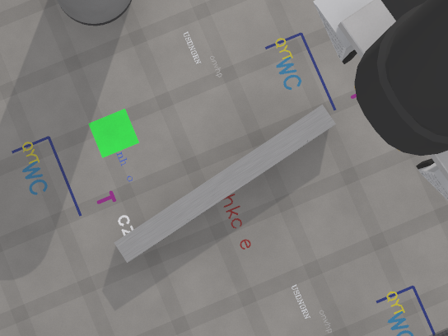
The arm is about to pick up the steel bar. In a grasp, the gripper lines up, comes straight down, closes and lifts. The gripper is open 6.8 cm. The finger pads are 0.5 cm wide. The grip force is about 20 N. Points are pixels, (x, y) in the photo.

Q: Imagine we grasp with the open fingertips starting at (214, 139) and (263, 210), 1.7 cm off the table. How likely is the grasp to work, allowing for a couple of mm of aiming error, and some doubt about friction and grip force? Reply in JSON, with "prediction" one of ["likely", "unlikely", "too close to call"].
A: {"prediction": "likely"}
